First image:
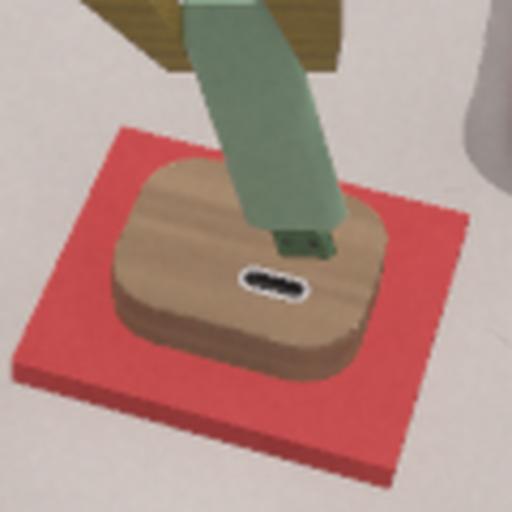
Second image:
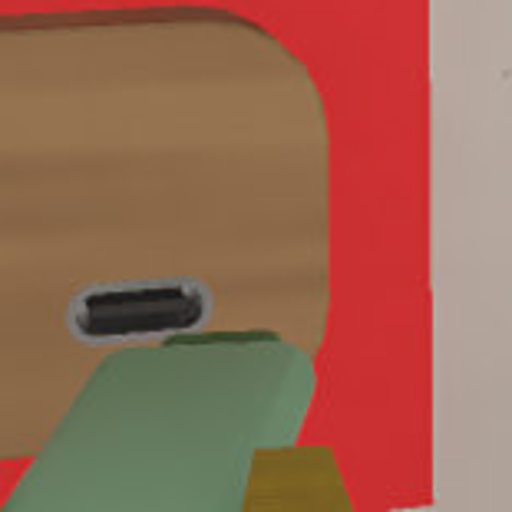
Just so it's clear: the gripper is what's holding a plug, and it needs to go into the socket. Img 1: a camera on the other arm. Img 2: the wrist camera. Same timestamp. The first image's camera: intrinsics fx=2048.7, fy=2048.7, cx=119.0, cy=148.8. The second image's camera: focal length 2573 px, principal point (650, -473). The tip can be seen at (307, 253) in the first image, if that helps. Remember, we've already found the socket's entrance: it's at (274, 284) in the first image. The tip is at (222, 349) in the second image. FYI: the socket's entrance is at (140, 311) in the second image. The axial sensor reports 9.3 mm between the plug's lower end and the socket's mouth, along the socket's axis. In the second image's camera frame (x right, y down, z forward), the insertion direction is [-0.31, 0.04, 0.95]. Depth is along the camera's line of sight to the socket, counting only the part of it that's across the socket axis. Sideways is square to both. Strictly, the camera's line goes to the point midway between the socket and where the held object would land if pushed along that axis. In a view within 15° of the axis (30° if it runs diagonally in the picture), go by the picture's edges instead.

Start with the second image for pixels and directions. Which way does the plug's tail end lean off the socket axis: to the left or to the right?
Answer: Left
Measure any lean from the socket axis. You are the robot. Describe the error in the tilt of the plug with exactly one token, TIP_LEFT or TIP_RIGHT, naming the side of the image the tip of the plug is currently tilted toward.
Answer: TIP_RIGHT
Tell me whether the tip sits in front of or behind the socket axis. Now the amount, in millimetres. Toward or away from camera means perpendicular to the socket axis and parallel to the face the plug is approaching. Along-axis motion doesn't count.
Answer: 2.5 mm behind
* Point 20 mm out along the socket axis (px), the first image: (283, 189)
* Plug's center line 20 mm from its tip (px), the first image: (274, 148)
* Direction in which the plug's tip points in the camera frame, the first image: [0.28, 0.71, 0.65]
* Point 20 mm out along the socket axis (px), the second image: (178, 390)
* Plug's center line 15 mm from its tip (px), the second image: (184, 421)
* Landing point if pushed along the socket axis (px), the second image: (202, 314)
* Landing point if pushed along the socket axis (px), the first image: (302, 295)
